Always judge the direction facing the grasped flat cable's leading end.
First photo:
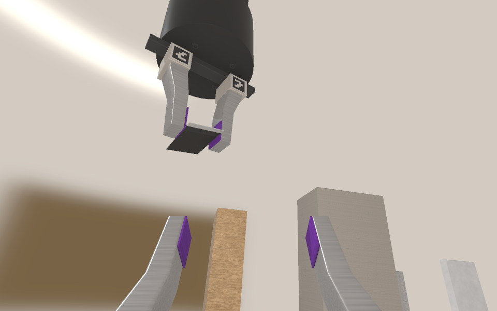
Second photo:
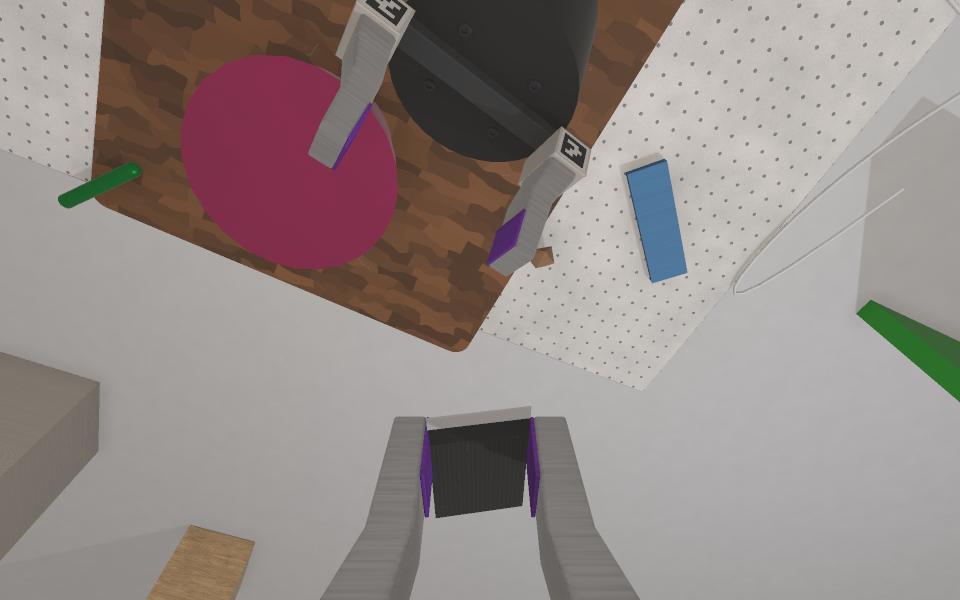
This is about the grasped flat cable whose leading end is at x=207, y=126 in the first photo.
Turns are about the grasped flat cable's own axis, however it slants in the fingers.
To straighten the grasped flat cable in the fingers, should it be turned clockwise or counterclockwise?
Clockwise
